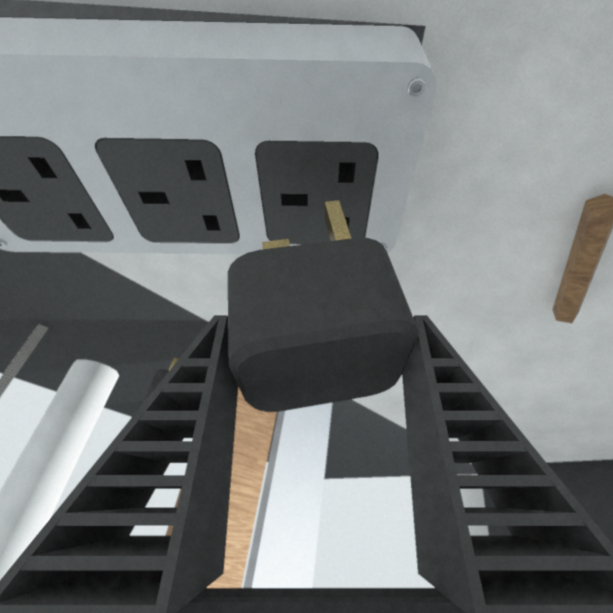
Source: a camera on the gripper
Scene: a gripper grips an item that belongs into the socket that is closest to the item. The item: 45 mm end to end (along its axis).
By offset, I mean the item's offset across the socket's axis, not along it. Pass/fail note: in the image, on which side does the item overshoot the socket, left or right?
Left

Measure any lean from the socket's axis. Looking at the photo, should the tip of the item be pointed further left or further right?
It should be pointed further right.

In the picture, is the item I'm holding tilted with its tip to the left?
Yes
